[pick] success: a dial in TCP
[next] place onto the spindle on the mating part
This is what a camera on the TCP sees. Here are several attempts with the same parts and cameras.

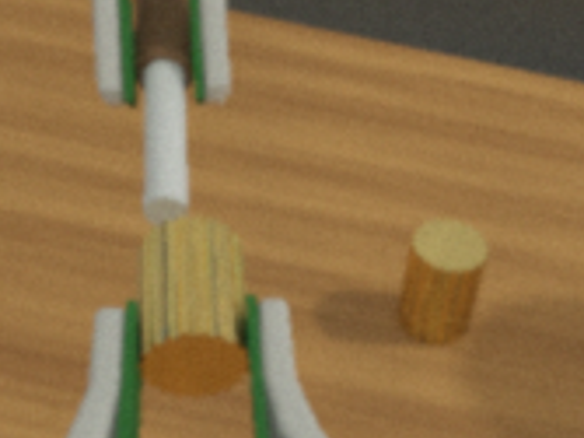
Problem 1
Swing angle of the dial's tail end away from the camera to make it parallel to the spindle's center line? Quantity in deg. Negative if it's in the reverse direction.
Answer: -2
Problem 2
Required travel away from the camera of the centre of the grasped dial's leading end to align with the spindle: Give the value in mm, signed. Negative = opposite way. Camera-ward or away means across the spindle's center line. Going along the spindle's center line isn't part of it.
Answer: -0.5

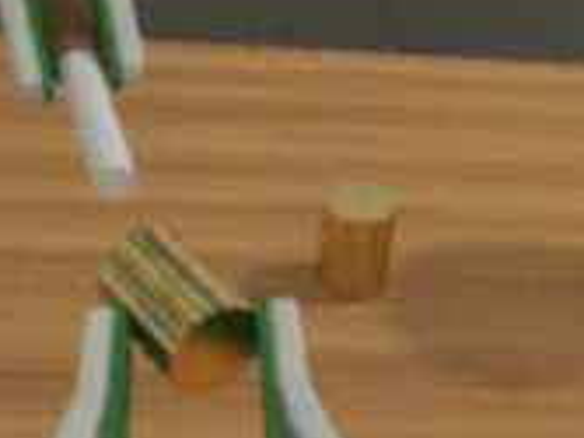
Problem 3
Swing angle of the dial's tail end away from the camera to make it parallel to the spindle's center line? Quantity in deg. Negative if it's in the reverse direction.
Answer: 2
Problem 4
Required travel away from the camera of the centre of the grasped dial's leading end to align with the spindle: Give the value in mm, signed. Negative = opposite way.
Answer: -2.2

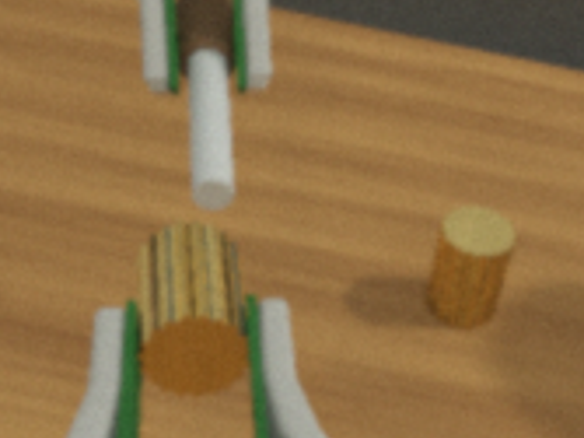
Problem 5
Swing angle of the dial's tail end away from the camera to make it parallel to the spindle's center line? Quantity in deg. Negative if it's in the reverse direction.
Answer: 9
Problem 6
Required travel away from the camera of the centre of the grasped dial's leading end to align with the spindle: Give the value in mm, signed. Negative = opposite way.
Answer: -0.4

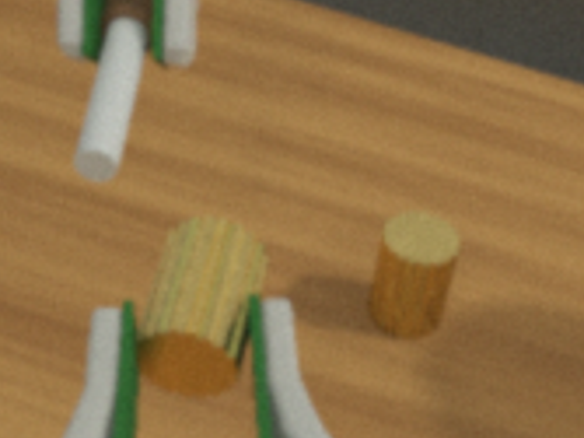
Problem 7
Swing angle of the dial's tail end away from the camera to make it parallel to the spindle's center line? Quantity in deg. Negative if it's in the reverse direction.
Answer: -3
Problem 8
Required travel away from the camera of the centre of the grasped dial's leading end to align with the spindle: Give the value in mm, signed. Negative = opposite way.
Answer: -1.2

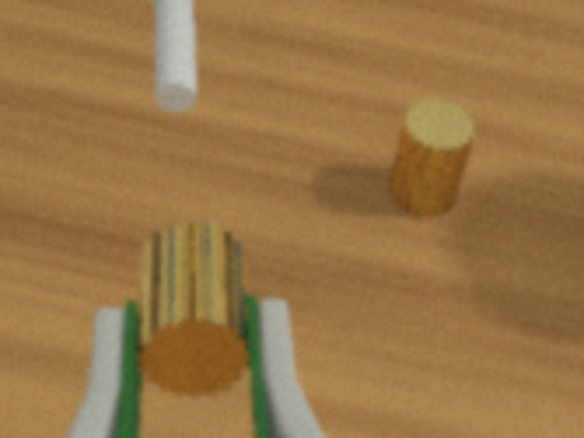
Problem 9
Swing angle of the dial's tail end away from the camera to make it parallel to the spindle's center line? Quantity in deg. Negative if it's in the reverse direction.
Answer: 14

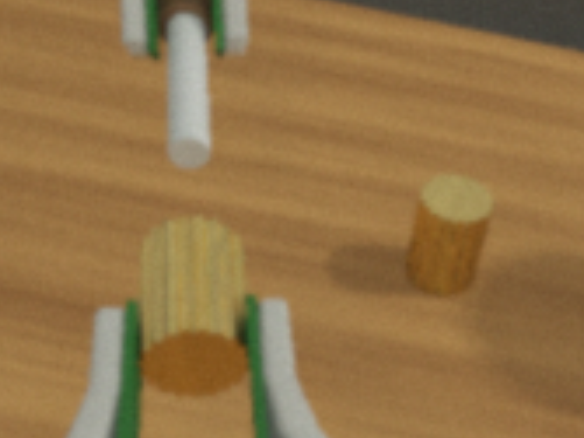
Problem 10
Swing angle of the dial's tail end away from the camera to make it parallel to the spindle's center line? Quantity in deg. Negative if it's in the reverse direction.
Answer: 0
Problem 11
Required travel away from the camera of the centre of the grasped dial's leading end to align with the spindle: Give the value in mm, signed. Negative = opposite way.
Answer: 0.0

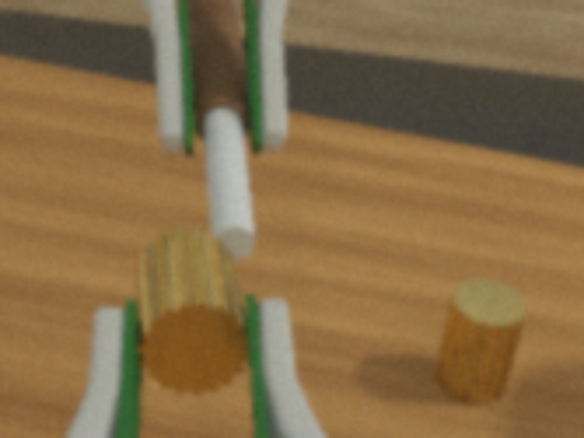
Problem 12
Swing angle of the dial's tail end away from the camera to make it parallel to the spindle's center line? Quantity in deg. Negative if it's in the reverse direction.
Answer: 10
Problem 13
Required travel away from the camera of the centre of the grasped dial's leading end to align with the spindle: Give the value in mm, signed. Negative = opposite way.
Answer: -0.6

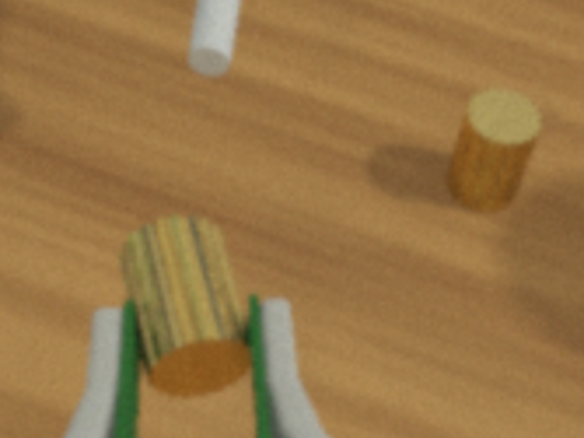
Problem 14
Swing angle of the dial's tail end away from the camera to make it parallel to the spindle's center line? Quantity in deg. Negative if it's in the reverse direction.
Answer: 5
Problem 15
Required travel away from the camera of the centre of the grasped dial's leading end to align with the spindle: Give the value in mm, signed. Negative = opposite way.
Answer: -5.3
